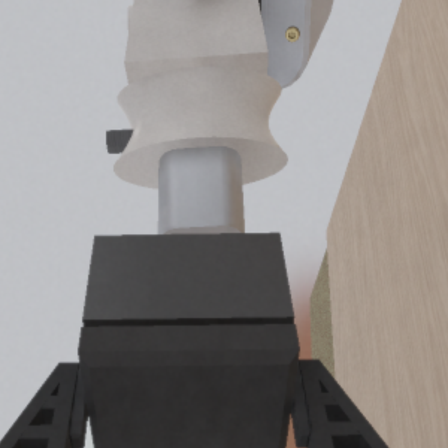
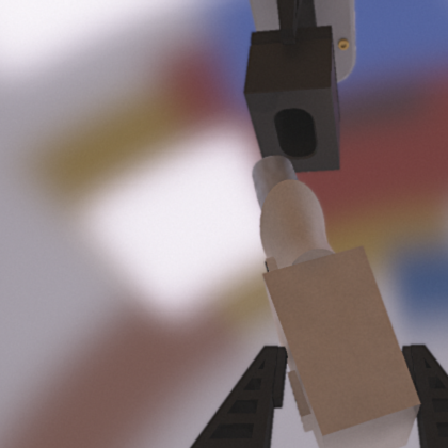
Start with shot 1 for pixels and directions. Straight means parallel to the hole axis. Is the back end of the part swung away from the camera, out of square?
No

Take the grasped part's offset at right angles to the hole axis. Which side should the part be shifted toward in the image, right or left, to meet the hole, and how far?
Left, 3.4 mm

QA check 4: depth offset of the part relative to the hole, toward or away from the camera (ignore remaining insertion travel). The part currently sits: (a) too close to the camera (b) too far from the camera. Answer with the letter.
b
